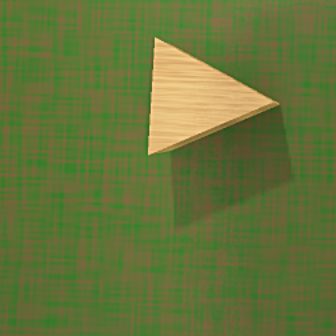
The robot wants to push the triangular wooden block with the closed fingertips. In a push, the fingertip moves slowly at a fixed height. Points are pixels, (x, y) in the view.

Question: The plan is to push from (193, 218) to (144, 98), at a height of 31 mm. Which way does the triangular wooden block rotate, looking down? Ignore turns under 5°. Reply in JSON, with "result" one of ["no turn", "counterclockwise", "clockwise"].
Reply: {"result": "clockwise"}
